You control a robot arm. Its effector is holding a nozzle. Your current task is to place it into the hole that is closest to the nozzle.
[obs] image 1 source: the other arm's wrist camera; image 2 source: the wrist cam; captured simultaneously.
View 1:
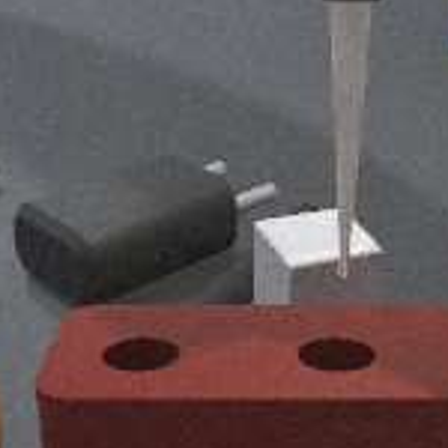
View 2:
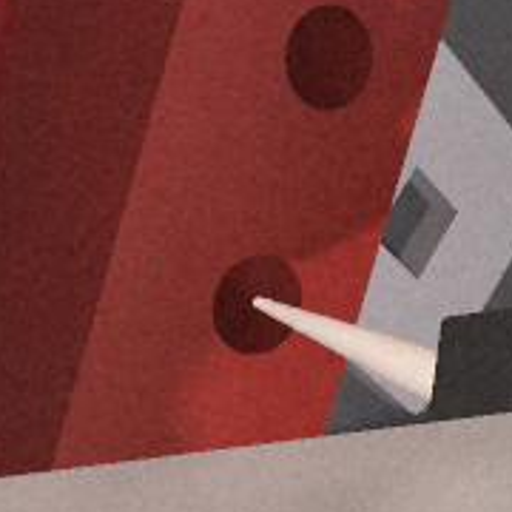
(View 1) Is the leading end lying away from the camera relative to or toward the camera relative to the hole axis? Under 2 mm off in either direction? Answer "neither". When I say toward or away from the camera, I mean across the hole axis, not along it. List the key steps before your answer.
View 1: leading end at (343, 276), hole at (336, 354)
View 2: leading end at (257, 302), hole at (258, 304)
Let g be the gap along the axis, d the offset away from view 1's camera, and s the offset to the right in view 1
s ≈ 0.6 mm
In view 1 it looks 10.4 mm out along the axis: 0.9 g + 0.43 d = 10.4
In view 2 it looks -0.1 mm out along the axis: 0.55 g - 0.83 d - 0.05 s = -0.1
Solving: g = 8.7 mm, d = 5.9 mm
=> Away
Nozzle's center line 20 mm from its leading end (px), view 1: (347, 128)
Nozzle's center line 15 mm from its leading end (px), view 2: (347, 340)
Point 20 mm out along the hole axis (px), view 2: (371, 352)
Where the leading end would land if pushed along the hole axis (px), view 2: (212, 283)
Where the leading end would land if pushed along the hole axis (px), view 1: (341, 336)
